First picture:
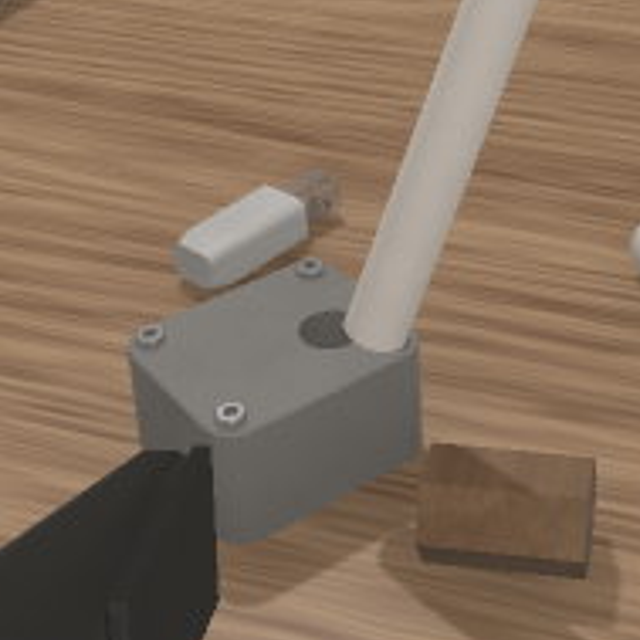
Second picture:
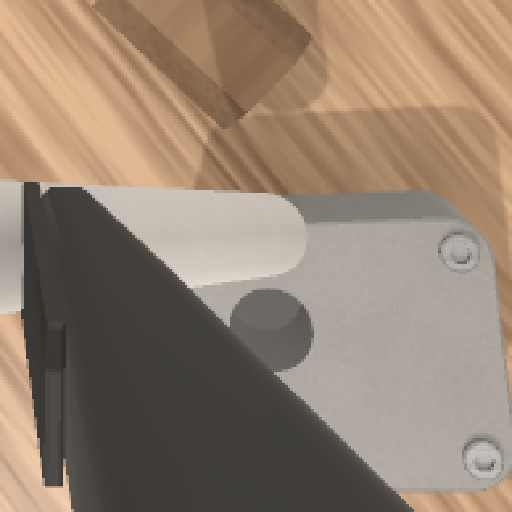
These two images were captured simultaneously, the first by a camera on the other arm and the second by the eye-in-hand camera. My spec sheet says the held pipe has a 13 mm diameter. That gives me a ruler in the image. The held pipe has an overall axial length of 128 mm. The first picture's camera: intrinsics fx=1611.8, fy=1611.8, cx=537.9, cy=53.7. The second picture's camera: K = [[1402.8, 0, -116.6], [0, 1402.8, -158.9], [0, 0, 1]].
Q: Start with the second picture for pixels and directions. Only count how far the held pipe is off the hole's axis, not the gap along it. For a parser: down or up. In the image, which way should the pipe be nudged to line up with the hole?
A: down
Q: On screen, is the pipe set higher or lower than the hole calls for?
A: higher
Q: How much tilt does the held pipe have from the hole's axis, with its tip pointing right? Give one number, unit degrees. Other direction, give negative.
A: 17.5
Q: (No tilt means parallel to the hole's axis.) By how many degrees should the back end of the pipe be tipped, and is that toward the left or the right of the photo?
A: 17.5°, toward the right.
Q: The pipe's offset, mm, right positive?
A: -1 mm
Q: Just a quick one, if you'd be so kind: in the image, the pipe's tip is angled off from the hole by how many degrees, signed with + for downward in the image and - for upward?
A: +9.0°
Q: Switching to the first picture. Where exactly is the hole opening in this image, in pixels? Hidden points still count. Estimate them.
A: (330, 329)
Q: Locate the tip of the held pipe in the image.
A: (374, 331)
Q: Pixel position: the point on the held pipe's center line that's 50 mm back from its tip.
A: (454, 121)
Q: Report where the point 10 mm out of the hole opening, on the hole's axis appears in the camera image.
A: (328, 290)
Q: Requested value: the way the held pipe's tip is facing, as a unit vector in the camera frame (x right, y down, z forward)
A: [-0.34, 0.86, 0.38]
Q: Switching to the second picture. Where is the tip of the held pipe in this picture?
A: (266, 234)
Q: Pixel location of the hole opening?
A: (271, 330)
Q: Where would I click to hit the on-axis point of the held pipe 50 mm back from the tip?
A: (166, 238)
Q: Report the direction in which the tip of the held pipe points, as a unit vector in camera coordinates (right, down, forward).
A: [0.50, 0.22, 0.84]
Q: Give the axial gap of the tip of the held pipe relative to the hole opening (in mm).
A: 10 mm
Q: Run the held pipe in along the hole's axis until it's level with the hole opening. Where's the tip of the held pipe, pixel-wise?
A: (263, 222)
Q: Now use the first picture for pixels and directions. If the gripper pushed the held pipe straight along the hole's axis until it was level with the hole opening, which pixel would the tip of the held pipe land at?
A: (376, 370)
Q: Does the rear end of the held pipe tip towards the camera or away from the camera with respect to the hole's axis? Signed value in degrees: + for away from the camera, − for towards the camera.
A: 0.1
